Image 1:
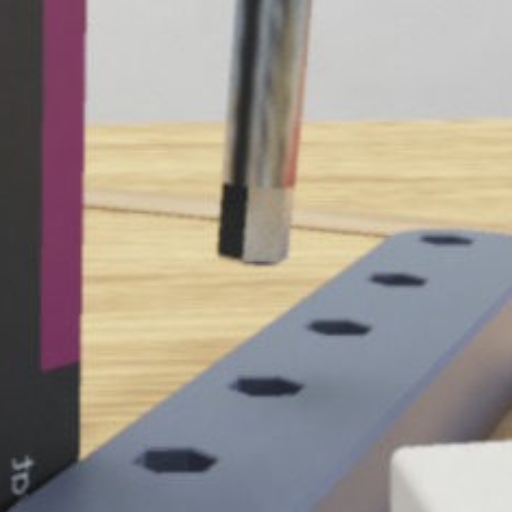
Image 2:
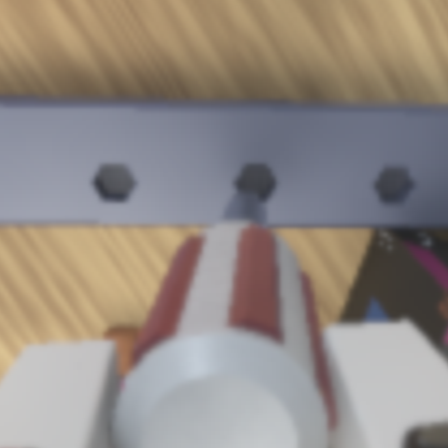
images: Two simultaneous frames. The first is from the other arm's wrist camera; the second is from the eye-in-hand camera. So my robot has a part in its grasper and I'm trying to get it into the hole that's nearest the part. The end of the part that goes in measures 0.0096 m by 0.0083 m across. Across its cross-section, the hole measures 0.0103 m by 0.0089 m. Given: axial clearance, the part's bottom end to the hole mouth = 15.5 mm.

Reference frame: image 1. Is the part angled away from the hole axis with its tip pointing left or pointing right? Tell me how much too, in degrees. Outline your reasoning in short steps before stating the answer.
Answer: Tip at (252, 260)
20 mm back along its center line: (265, 103)
If it were straight, that would be at (258, 104)
The difference has a component of 6.2 px right
At about 7.96 px/mm, that's 6.2 / 7.96 = 0.8 mm
Its rear end leans asin(0.8 / 20) = 2° that way, so its tip points left
So: 2° left
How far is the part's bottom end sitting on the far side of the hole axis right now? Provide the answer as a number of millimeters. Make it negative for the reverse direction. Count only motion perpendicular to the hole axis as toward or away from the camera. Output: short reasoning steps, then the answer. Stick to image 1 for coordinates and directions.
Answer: Tip at (252, 260), hole at (265, 385)
Gap along the axis ≈ 15.5 mm
Pushed straight in, it lands at (247, 376)
Its miss has a component of 8.4 px farther from the camera
Scale that way ≈ 2.08 px/mm
Offset = 8.4 / 2.08 = 4.0 mm
So: 4.0
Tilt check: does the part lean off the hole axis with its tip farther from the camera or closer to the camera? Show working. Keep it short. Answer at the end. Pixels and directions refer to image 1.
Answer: Tip at (252, 260)
20 mm back along its center line: (265, 103)
If it were straight, that would be at (258, 104)
The difference has a component of 1.2 px farther from the camera
At about 1.13 px/mm, that's 1.2 / 1.13 = 1.1 mm
Its rear end leans asin(1.1 / 20) = 3° that way, so its tip points closer to the camera
So: closer
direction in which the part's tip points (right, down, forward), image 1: [-0.06, 0.96, 0.27]
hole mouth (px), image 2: (256, 184)
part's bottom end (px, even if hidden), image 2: (245, 210)
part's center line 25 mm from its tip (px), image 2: (243, 230)
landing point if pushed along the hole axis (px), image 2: (243, 198)
